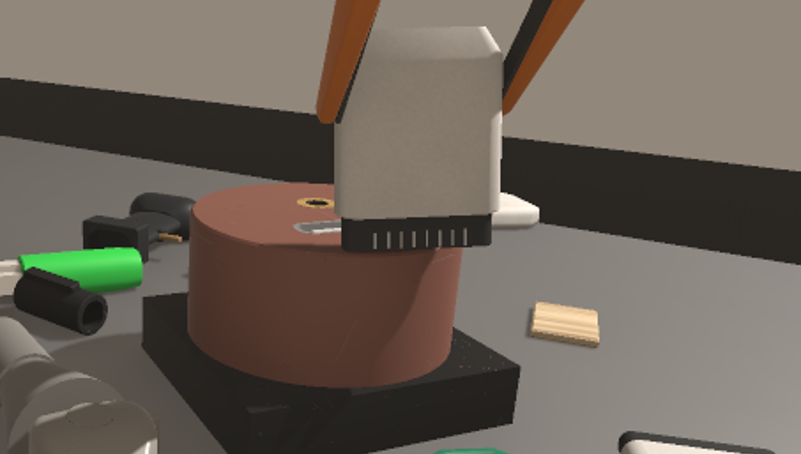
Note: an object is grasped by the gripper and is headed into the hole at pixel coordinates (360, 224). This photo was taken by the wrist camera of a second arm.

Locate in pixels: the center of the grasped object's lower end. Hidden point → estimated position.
[416, 246]

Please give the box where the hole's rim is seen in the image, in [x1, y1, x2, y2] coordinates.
[299, 216, 418, 232]

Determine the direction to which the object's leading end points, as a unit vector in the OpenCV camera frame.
[0.03, 0.98, 0.17]

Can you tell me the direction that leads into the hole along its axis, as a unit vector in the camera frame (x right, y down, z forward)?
[-0.04, 0.96, 0.28]

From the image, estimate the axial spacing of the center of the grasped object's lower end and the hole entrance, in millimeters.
1

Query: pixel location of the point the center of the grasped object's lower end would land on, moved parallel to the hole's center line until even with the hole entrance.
[415, 252]

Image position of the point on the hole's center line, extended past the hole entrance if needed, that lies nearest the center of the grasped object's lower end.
[360, 218]

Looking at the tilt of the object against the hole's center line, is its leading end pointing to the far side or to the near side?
Near side

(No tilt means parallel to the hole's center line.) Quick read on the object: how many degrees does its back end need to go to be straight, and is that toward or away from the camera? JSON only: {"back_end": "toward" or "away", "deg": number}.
{"back_end": "toward", "deg": 6}

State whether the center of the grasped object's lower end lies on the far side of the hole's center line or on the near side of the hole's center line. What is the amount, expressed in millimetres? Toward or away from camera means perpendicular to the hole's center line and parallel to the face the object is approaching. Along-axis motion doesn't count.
20 mm to the near side

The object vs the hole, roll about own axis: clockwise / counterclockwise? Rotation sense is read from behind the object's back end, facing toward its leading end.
Clockwise

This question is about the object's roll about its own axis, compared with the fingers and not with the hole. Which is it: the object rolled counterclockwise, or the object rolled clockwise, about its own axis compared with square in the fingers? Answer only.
Clockwise

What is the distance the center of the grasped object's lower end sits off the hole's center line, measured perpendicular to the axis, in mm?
24

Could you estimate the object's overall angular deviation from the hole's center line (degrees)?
8
